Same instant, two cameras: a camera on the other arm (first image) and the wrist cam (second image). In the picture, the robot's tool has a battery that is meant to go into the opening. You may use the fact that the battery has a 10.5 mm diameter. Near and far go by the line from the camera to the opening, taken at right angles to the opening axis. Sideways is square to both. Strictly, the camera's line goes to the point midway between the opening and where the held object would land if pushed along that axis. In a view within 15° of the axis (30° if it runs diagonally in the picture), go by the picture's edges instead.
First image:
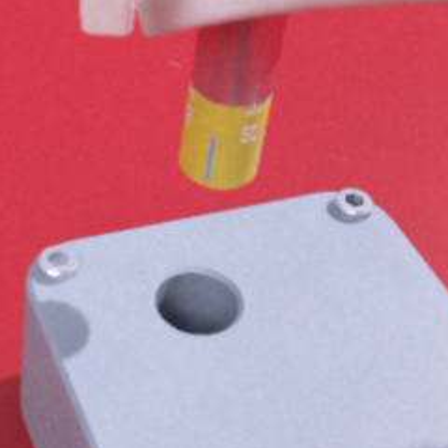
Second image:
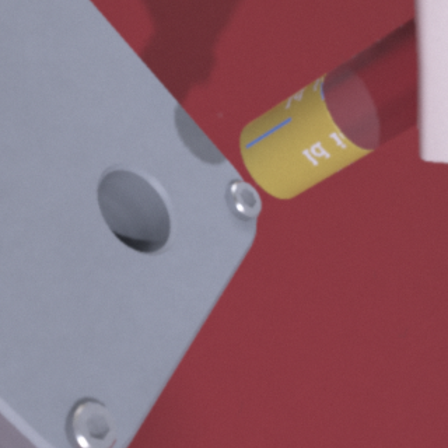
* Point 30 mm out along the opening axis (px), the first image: [225, 138]
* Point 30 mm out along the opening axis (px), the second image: [301, 105]
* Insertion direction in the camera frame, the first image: [-0.05, 0.79, 0.61]
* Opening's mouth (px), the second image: [138, 208]
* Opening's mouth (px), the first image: [197, 299]
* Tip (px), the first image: [217, 165]
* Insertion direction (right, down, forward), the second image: [-0.77, 0.41, 0.49]
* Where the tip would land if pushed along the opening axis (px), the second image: [151, 234]
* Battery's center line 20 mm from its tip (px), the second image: [392, 85]
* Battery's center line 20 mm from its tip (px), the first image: [238, 43]
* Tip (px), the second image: [269, 161]
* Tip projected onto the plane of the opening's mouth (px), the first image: [197, 280]
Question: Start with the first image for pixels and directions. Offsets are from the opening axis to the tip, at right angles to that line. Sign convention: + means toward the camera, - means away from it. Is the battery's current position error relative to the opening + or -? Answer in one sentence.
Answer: The error is -.
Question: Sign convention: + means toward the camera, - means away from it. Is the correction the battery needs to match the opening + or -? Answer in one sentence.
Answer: The correction is +.
